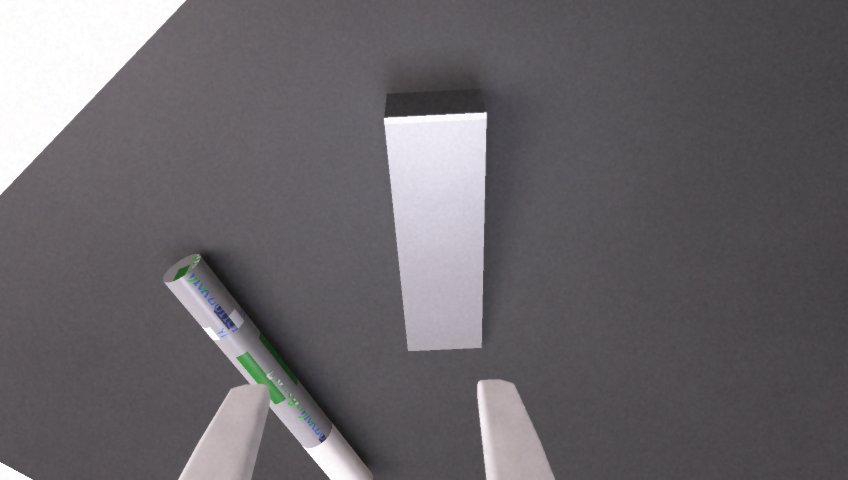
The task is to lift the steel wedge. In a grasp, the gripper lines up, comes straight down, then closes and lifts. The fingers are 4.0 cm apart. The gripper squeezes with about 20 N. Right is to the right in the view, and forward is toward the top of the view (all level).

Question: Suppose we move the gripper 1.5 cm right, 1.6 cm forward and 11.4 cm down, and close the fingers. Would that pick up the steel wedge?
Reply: Yes

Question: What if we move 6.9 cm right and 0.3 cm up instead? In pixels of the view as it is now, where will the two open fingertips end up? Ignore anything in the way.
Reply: [632, 400] and [843, 396]

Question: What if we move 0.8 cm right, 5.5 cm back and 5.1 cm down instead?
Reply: [352, 397] and [483, 395]
